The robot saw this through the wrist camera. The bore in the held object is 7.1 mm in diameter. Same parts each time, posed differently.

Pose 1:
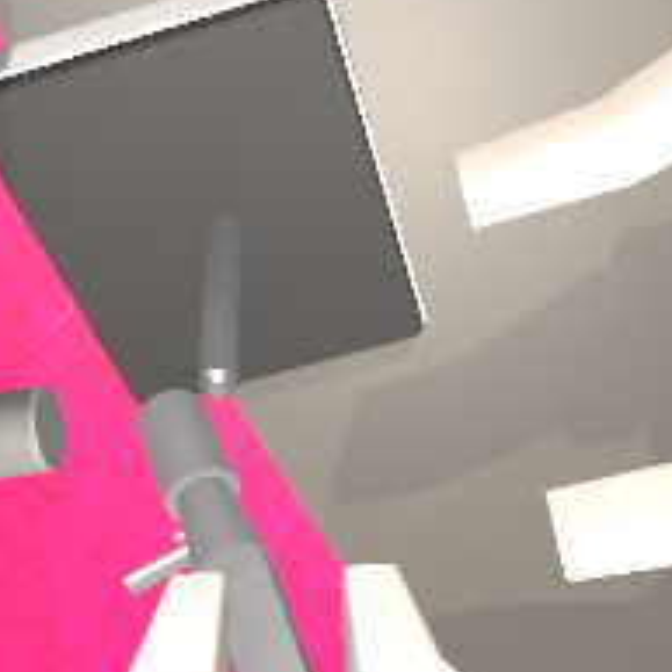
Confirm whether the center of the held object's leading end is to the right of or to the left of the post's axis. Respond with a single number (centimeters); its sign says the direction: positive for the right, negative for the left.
-0.7
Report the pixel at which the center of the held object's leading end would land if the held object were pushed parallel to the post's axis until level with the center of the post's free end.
[172, 392]
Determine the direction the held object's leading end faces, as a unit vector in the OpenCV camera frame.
[-0.41, -0.59, 0.69]

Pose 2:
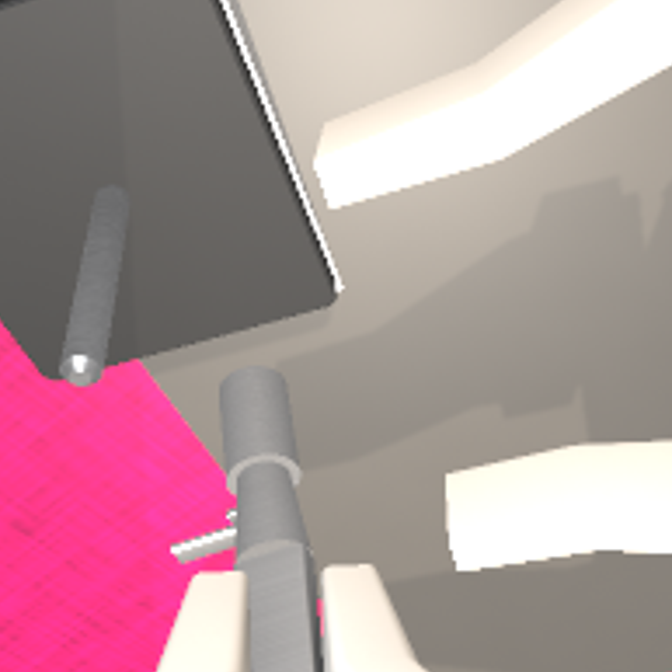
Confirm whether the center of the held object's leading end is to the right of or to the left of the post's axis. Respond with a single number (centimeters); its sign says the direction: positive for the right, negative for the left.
2.7
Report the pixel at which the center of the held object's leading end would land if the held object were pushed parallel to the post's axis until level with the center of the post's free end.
[252, 386]
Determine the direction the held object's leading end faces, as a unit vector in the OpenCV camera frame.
[-0.18, -0.69, 0.70]

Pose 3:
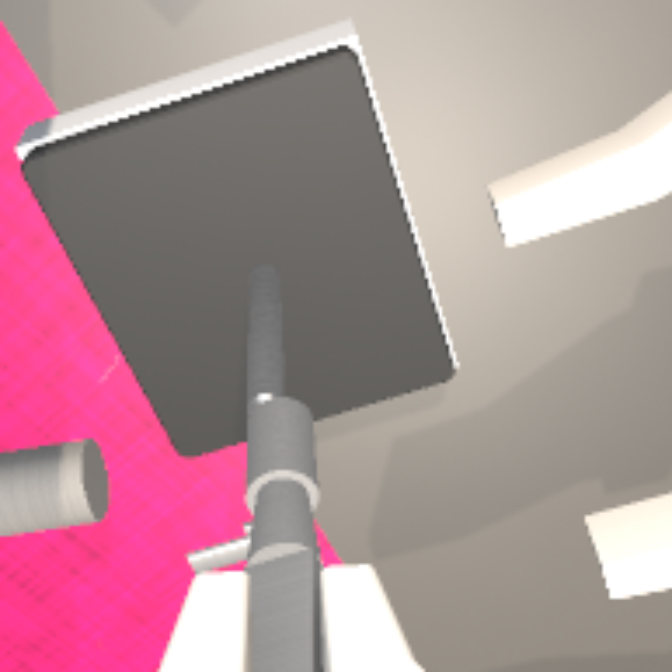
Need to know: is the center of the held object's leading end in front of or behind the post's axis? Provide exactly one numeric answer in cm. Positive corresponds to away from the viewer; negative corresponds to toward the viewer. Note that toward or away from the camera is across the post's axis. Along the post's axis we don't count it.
-0.2
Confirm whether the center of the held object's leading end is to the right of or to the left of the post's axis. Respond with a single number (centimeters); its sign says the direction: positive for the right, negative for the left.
0.2
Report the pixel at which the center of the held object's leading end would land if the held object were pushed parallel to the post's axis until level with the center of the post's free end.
[279, 404]
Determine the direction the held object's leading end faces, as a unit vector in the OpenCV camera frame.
[-0.10, -0.55, 0.83]

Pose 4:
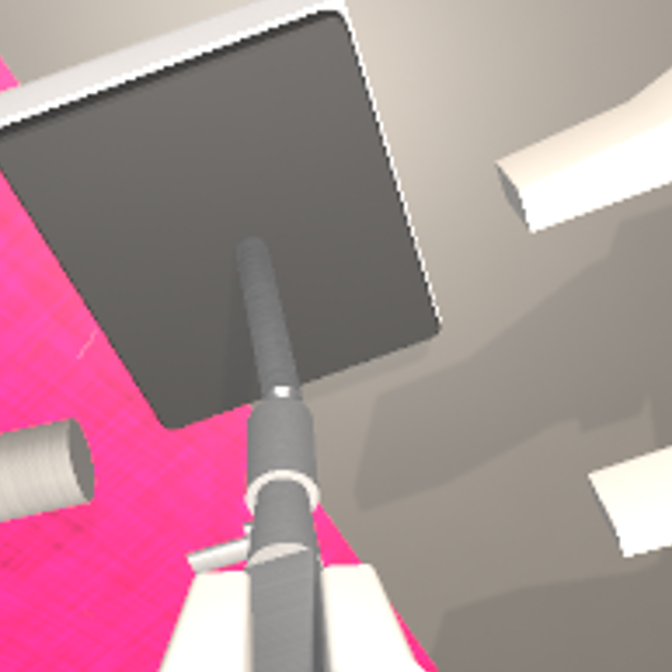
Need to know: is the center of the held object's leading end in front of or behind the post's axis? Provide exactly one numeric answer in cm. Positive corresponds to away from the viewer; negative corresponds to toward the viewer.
0.0
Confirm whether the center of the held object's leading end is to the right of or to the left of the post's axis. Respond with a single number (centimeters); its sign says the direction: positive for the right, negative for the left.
-0.1
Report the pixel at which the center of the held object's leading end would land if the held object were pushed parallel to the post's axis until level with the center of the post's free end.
[277, 407]
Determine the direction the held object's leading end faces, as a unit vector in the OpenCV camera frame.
[-0.10, -0.55, 0.83]

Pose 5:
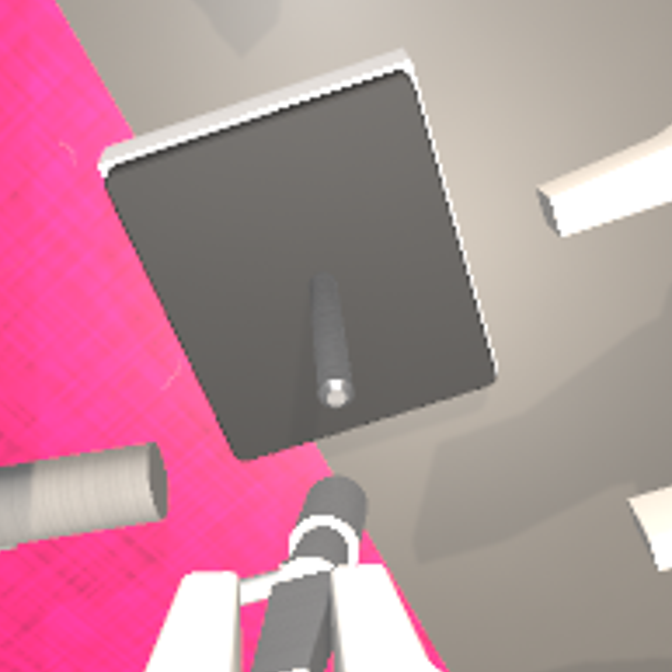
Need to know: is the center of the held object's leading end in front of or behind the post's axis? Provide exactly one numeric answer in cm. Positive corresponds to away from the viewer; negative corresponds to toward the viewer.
0.9
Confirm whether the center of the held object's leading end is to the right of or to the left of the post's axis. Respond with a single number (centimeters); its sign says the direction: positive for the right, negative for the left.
-0.2
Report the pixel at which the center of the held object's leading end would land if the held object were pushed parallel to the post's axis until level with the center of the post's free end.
[329, 439]
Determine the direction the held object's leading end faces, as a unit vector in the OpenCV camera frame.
[0.07, -0.22, 0.97]
